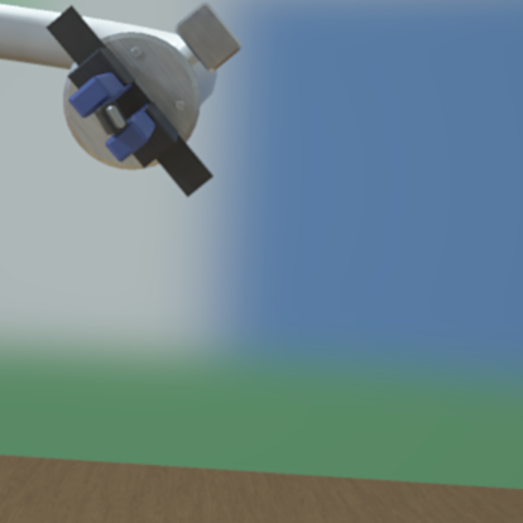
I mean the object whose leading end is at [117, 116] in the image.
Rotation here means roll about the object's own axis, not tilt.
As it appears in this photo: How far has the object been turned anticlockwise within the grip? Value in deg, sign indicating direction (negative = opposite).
-8.6

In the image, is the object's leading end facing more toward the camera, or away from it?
toward
